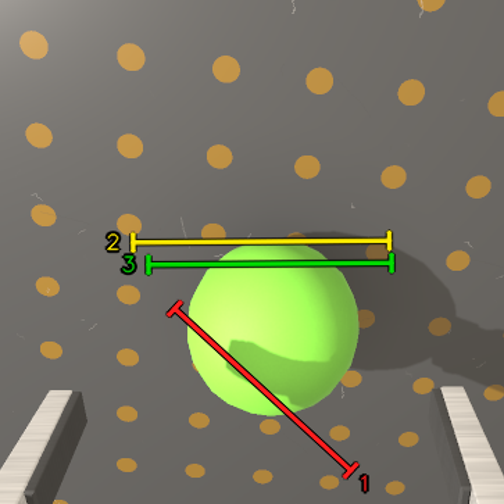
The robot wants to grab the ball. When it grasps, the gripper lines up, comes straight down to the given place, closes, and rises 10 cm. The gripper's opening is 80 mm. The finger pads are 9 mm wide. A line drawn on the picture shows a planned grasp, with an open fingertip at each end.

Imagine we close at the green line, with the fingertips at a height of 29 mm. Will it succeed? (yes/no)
no
